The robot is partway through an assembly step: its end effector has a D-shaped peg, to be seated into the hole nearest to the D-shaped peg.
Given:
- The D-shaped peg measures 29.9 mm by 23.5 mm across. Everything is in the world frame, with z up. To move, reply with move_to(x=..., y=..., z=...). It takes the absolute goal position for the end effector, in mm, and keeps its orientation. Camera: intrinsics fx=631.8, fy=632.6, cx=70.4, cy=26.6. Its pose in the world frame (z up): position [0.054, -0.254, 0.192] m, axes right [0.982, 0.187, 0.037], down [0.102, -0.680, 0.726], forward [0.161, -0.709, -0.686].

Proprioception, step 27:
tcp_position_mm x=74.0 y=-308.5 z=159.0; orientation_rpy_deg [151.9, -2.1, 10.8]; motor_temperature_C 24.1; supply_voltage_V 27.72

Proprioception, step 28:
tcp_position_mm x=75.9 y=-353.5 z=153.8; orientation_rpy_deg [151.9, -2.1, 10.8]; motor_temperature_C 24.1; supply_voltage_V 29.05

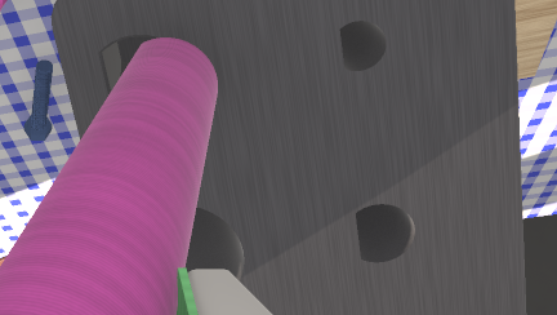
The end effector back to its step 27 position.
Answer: move_to(x=74.0, y=-308.5, z=159.0)

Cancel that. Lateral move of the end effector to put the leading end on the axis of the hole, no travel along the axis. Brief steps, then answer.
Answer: Now at x=75.9 y=-353.5 z=153.8
Move by x=-8.0 y=-3.6 z=0.0
x: 75.9 - 8.0 = 67.9
y: -353.5 - 3.6 = -357.1
z: 153.8 + 0.0 = 153.8
So: move_to(x=67.9, y=-357.1, z=153.8)
